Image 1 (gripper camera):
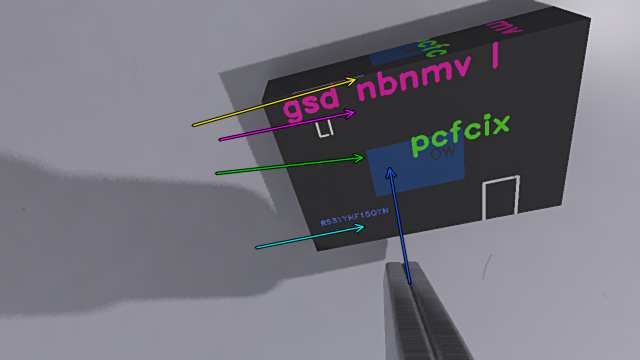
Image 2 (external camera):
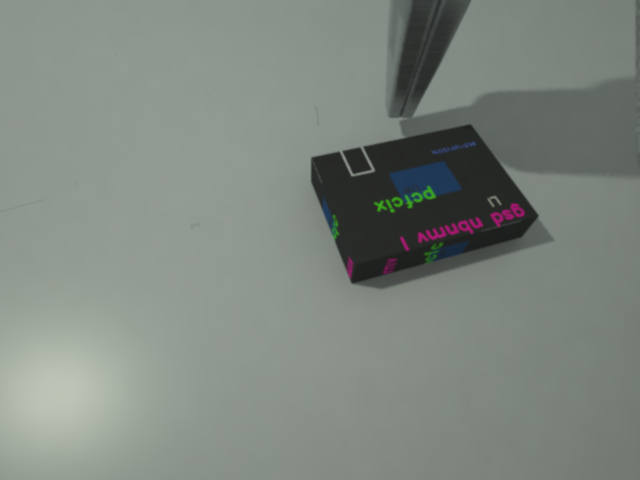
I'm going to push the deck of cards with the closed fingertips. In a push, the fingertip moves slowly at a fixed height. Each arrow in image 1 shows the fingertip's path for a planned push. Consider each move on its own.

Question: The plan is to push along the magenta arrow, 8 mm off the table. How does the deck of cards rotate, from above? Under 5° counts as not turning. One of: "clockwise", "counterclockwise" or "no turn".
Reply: clockwise

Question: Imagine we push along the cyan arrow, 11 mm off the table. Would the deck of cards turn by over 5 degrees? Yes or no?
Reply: Yes
